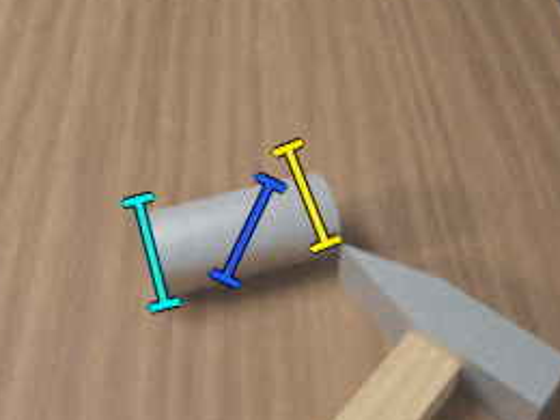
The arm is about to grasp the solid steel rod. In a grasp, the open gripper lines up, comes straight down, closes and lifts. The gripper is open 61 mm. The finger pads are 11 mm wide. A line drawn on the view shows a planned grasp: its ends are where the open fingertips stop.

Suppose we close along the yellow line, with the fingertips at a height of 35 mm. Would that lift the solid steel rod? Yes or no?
No
